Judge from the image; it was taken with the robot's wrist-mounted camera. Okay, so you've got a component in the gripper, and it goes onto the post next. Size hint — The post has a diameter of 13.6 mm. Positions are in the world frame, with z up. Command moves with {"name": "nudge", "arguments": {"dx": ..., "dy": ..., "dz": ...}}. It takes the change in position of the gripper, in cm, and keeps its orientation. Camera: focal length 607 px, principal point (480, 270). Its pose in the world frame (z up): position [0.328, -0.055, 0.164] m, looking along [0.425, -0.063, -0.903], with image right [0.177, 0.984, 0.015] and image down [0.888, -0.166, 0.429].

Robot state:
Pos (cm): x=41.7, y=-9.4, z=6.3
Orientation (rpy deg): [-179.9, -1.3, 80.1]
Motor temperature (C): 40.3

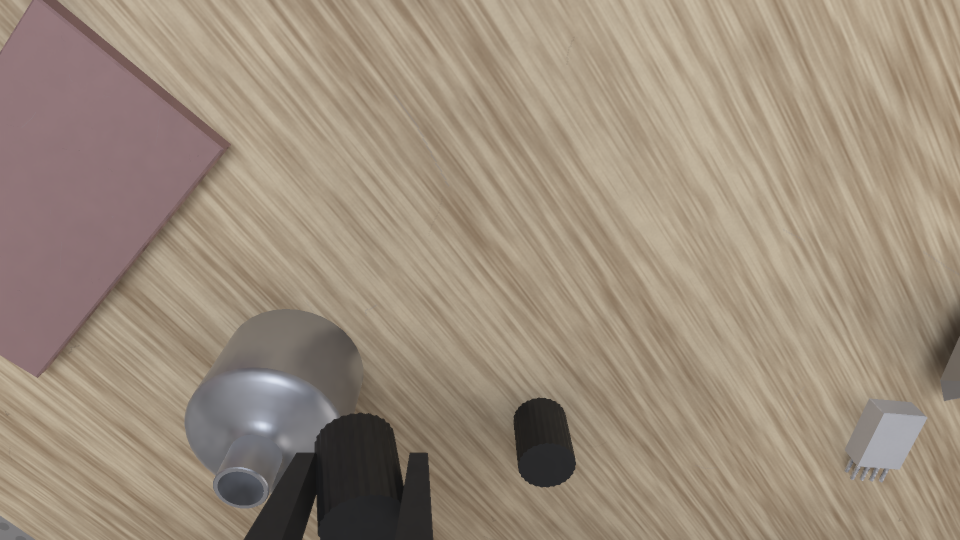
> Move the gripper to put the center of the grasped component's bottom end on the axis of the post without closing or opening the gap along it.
{"name": "nudge", "arguments": {"dx": 1.3, "dy": -3.3, "dz": 0.0}}
